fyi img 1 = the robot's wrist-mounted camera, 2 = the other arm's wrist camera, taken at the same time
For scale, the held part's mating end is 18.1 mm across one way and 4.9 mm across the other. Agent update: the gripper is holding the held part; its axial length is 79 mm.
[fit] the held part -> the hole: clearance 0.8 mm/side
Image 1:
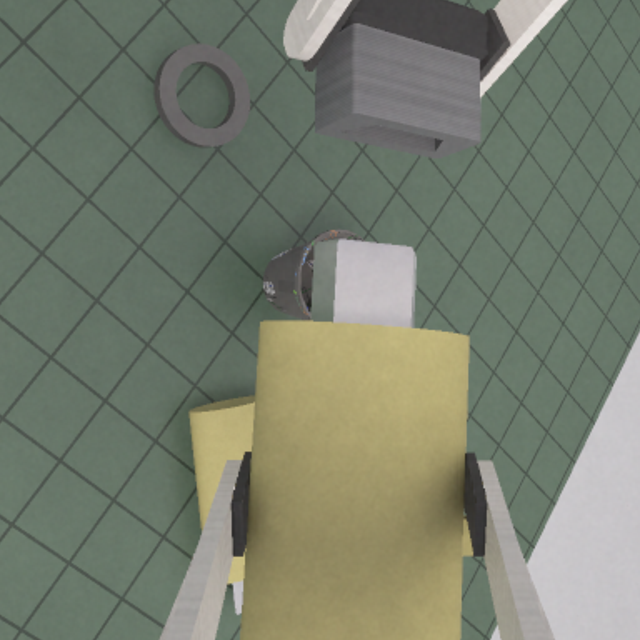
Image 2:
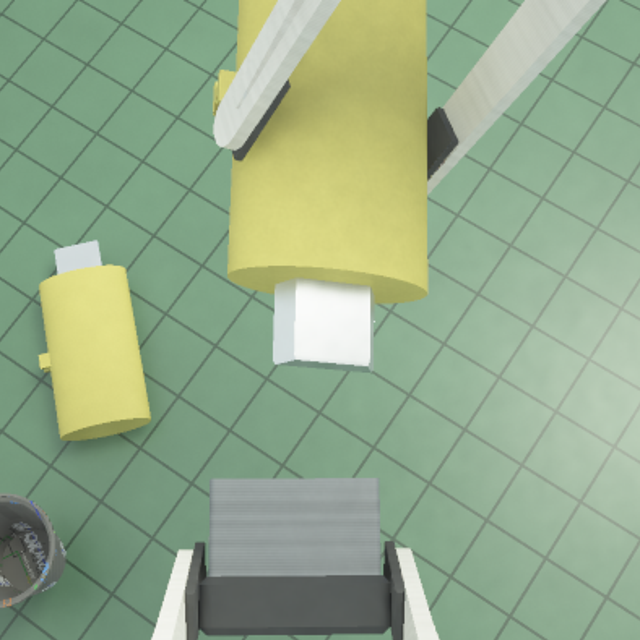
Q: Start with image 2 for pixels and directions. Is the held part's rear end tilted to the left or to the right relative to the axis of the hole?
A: right

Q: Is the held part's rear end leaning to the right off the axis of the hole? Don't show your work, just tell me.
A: yes

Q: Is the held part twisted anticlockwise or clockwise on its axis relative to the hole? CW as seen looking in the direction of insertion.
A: anticlockwise

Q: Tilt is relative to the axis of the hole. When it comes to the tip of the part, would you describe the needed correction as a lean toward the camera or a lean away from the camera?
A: Away

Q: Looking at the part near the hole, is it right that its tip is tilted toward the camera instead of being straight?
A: Yes

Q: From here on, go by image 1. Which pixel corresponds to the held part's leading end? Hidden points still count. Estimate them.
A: x=371, y=245

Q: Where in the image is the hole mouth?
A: x=399, y=137

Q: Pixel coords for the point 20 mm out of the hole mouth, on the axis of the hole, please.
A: x=399, y=251

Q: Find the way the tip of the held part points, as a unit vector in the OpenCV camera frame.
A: [0.04, -0.99, 0.15]

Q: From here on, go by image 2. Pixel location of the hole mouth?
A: x=294, y=481

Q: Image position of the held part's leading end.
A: x=328, y=365

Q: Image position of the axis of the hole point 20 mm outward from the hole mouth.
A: x=294, y=363

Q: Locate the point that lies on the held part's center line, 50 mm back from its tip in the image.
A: x=333, y=97

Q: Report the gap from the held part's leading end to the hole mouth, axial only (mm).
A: 20 mm

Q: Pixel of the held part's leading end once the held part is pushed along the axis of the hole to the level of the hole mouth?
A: x=329, y=481

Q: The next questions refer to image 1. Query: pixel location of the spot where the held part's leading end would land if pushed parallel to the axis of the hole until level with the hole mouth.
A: x=371, y=131

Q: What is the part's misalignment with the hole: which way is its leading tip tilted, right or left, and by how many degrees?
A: Right, 2 degrees

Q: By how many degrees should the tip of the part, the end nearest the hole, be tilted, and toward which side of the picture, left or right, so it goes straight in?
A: 2° to the left
